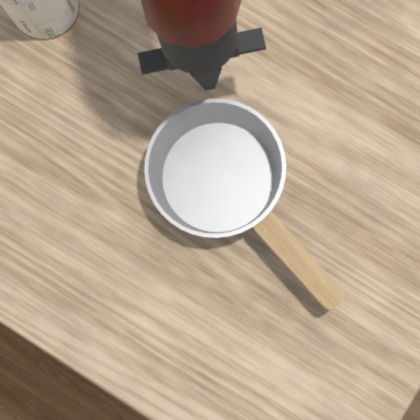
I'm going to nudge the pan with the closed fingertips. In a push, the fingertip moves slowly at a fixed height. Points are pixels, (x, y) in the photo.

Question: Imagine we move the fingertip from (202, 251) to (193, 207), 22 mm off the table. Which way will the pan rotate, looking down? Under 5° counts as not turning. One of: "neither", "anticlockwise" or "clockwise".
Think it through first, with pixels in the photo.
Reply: In the photo, it goes mostly up.
The center of mass is at (222, 179).
The push's line passes left of the center of mass.
Pushing up, left of the center of mass, turns it clockwise.
Answer: clockwise
